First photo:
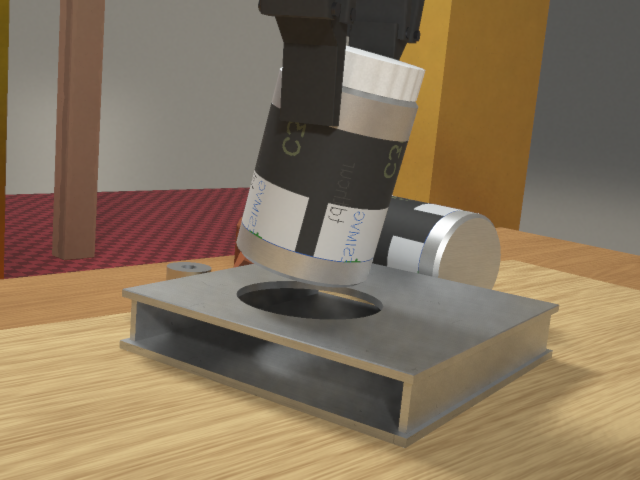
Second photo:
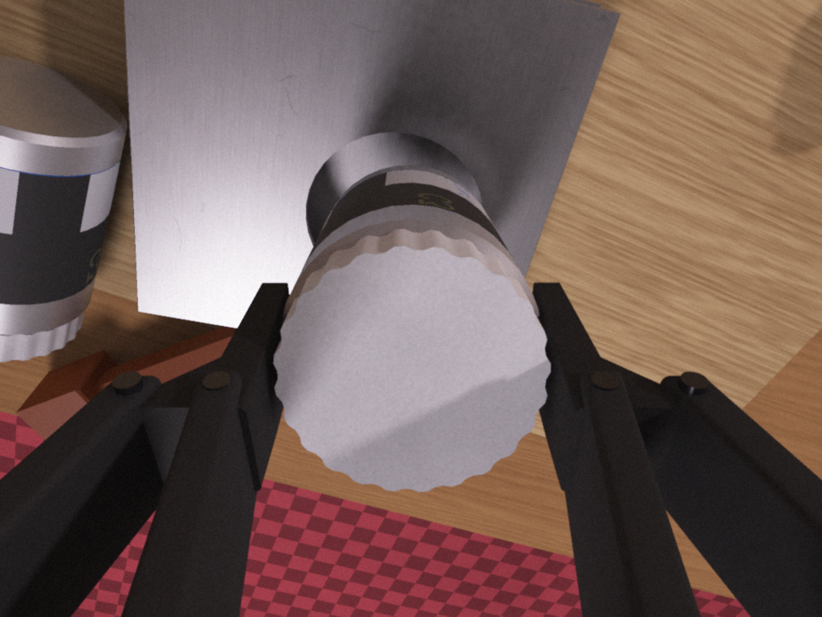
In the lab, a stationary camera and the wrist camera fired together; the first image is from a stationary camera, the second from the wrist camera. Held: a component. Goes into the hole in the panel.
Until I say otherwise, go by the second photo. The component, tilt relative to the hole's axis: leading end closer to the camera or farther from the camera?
farther
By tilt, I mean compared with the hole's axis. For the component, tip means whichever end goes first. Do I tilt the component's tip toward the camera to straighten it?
Yes.
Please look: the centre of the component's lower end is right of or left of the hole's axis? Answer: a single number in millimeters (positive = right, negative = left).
4.8
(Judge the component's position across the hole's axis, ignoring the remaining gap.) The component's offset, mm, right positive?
4.8 mm
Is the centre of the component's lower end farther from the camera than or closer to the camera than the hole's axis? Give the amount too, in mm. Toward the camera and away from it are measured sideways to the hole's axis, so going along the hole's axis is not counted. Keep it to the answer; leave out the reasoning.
3.1 mm farther
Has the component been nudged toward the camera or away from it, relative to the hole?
Away from it
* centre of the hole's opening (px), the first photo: x=310, y=298
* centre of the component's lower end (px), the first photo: x=301, y=262
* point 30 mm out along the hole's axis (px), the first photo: x=316, y=227
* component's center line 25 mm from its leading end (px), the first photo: x=317, y=204
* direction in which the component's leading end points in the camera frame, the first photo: [-0.26, 0.93, 0.26]
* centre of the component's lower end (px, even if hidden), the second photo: x=408, y=250
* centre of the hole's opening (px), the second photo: x=394, y=220
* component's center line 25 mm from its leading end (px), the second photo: x=408, y=275
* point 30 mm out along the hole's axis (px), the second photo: x=392, y=262
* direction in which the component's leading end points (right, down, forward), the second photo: [-0.01, -0.37, 0.93]
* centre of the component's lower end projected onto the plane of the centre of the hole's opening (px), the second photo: x=408, y=229
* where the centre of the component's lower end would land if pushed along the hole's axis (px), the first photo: x=298, y=299
